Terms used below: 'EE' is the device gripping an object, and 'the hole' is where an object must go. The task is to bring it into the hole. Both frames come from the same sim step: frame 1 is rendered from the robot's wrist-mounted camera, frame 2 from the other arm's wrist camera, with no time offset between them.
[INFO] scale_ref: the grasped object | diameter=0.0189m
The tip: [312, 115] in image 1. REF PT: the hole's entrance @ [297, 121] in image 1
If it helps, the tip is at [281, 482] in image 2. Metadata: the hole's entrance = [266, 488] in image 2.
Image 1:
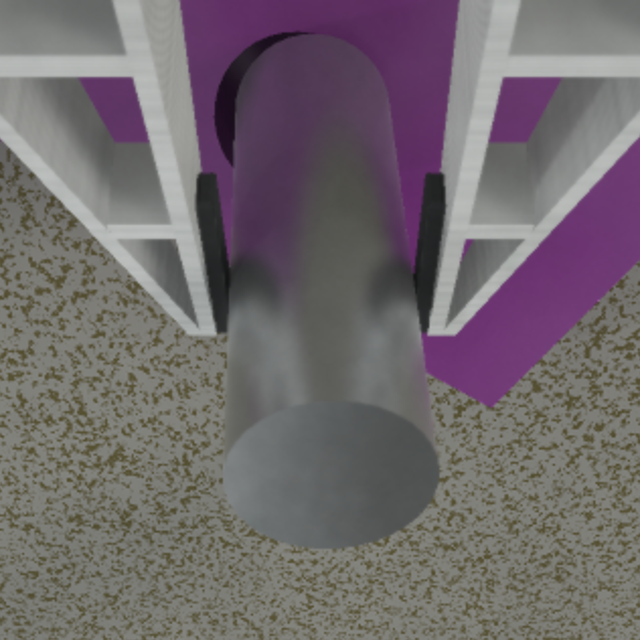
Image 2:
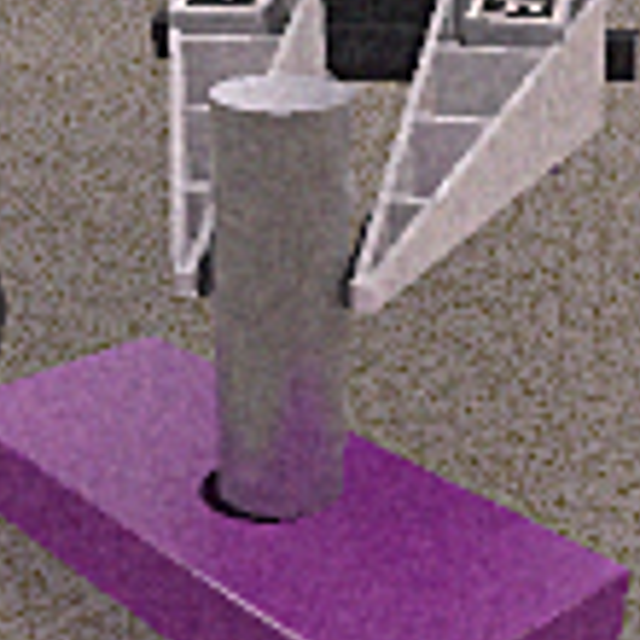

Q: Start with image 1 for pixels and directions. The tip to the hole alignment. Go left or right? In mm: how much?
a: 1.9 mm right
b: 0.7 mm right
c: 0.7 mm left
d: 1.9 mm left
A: d
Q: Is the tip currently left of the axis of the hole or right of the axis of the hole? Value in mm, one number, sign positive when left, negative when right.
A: -1.9
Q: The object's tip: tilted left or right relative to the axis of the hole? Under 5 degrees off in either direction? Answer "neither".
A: neither
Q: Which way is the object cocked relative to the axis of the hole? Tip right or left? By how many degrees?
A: Left, 1 degree
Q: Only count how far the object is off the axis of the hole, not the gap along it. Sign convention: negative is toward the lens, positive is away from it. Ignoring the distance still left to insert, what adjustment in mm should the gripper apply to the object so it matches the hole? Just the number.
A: 1.0
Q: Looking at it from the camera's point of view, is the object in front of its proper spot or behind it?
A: front
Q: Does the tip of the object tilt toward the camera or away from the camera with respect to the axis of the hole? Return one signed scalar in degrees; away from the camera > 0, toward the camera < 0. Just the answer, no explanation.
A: -3
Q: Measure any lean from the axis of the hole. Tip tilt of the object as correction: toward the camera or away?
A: As correction, the tip should be tilted 3° away from the camera.
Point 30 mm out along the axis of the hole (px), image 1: [296, 259]
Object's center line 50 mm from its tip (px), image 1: [327, 399]
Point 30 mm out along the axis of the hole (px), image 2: [264, 302]
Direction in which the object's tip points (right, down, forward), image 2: [-0.03, 0.85, 0.53]
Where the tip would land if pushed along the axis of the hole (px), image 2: [281, 486]
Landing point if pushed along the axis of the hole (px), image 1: [312, 113]
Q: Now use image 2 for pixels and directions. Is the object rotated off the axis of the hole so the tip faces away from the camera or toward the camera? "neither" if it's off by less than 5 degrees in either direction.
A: neither
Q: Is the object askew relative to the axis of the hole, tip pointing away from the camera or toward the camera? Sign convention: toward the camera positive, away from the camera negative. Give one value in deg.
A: -3
